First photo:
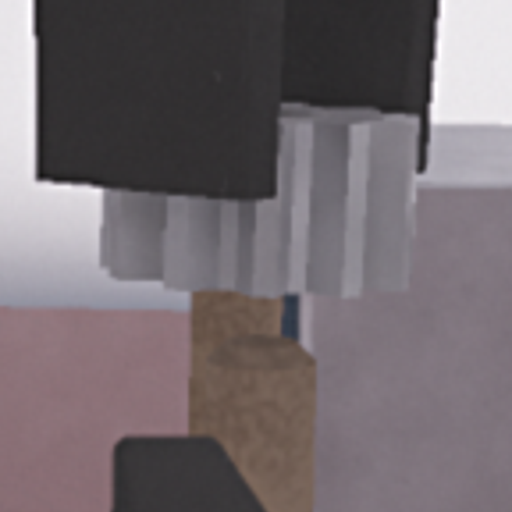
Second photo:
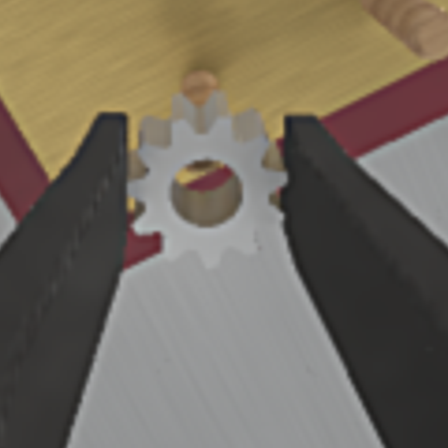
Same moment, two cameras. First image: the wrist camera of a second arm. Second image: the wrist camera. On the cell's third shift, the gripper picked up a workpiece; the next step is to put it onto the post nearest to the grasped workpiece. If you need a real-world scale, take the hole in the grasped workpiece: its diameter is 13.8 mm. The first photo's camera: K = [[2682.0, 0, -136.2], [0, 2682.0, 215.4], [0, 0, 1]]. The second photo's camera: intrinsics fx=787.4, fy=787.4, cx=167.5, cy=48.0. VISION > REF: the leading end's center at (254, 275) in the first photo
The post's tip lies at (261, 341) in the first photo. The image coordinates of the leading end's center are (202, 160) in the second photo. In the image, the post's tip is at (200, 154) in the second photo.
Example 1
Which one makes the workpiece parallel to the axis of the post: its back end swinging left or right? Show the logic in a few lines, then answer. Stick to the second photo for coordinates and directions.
Leading end at (202, 160)
10 mm back along its center line: (205, 180)
If it were straight, that would be at (203, 179)
The difference has a component of 1.7 px right
At about 5.15 px/mm, that's 1.7 / 5.15 = 0.3 mm
Its back end leans asin(0.3 / 10) = 2° that way, so its leading end points left
Final answer: Left
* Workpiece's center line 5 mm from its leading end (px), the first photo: (257, 225)
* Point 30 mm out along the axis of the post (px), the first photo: (266, 36)
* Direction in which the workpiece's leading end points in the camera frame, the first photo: [-0.03, 0.99, 0.11]
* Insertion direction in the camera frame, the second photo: [0.04, -0.23, 0.97]
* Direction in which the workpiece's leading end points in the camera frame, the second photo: [0.00, -0.24, 0.97]
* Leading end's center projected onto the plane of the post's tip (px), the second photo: (202, 149)
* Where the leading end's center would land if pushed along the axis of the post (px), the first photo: (253, 339)
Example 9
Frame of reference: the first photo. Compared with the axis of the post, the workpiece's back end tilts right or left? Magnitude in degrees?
Right, 2°
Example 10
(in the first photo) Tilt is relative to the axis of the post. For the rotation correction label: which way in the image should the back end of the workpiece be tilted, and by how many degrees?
Left, 2°
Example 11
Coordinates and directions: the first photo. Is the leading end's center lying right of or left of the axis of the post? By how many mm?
Left, 0.8 mm
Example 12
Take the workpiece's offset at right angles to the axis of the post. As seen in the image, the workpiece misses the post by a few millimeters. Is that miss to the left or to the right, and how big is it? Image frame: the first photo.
To the left, 0.8 mm
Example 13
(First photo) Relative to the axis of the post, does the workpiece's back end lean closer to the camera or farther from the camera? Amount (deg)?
Farther, 1°
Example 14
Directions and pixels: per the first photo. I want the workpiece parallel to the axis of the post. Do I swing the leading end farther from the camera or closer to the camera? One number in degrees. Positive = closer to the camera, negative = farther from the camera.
-1
